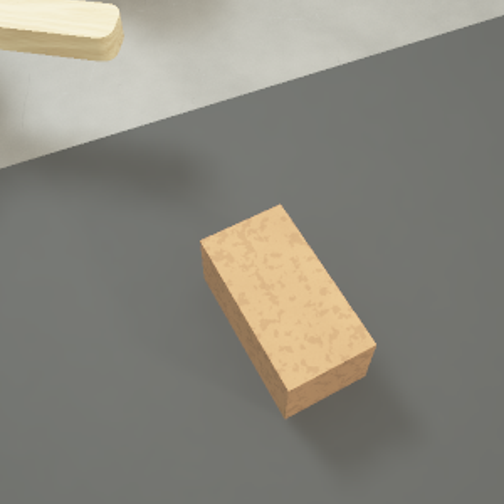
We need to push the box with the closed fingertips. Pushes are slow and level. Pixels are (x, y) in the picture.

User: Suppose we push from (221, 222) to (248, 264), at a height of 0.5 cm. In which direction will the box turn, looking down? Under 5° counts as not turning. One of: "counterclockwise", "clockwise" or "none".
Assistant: none
